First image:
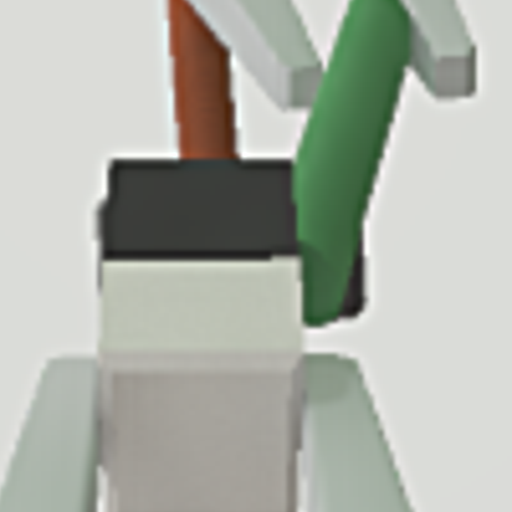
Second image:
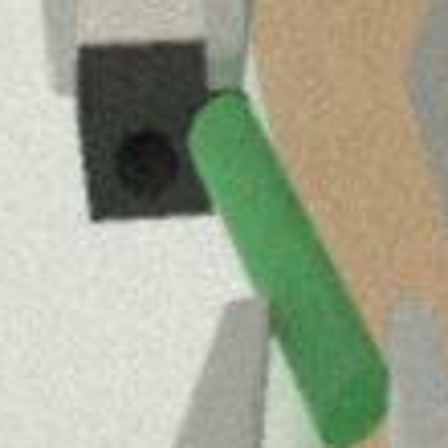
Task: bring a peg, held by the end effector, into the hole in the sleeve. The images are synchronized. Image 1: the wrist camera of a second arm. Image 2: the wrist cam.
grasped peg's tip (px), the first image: (299, 282)
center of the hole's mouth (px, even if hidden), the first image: (201, 240)
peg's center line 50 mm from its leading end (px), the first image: (379, 30)
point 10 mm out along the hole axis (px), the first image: (201, 174)
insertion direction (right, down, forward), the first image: [0.00, 0.59, -0.80]
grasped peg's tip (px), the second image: (220, 129)
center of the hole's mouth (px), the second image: (147, 165)
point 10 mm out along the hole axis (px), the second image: (148, 218)
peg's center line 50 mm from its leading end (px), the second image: (352, 400)
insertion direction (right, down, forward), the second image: [-0.12, -0.64, 0.76]
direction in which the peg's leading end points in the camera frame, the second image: [-0.36, -0.56, 0.75]
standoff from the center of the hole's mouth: 0.14 cm
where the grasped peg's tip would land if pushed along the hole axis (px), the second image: (219, 122)
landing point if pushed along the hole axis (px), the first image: (300, 292)

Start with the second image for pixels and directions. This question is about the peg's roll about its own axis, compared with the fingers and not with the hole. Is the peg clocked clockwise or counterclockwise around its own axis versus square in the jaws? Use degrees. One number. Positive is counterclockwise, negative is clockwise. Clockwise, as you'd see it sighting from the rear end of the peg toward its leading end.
-21

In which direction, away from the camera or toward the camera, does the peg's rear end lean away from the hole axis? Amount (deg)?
toward, 4°

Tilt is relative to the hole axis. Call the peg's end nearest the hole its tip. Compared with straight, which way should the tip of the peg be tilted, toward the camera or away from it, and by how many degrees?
Toward the camera, 4°

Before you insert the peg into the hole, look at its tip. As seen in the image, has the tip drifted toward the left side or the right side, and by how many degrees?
The left side, 14 degrees

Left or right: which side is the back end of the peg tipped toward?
Right

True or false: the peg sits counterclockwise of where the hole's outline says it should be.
False.

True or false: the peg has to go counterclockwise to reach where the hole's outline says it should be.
True.

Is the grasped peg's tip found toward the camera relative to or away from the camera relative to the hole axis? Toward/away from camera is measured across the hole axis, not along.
toward

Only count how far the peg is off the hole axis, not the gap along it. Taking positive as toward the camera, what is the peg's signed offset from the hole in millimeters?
+7.3 mm

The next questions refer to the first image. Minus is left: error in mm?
9.7 mm

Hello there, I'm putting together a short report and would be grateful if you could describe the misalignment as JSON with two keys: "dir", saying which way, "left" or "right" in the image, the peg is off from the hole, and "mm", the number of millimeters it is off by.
{"dir": "right", "mm": 9.7}

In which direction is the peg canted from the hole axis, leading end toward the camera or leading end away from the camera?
toward
